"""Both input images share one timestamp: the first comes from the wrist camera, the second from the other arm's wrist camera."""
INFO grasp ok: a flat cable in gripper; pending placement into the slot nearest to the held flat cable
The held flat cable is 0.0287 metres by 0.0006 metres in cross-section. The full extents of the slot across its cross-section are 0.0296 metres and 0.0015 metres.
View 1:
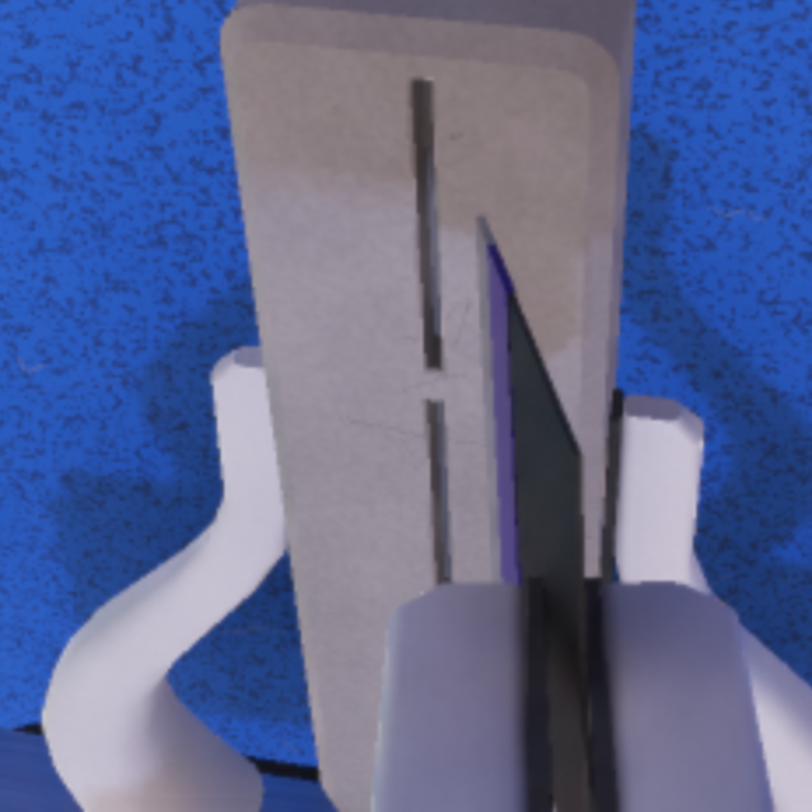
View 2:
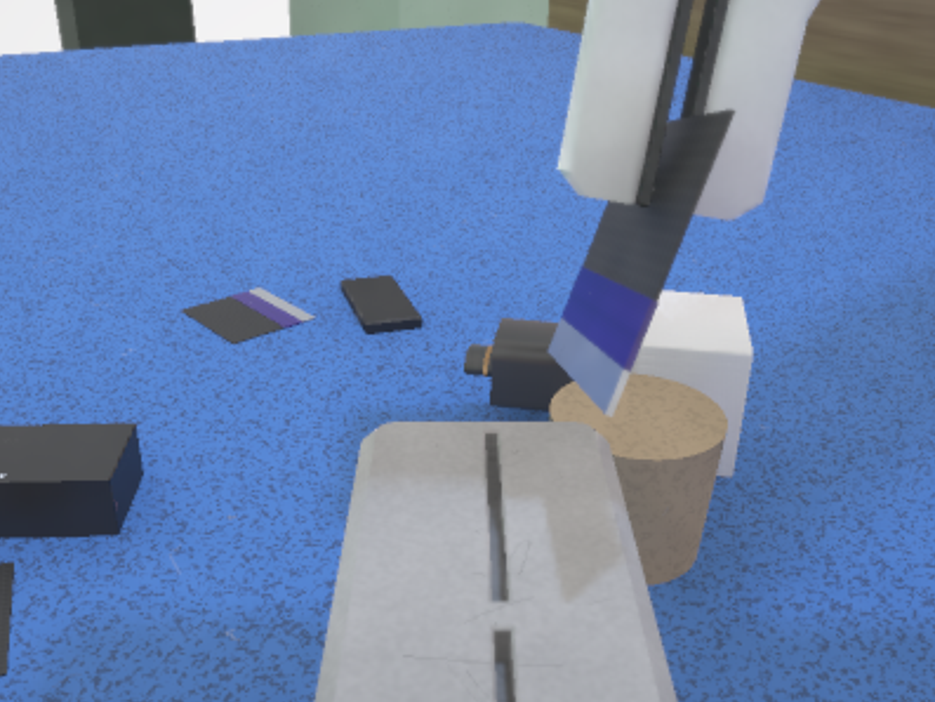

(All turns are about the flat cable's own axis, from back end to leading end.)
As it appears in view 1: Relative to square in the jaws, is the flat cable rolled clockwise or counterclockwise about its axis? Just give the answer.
Counterclockwise
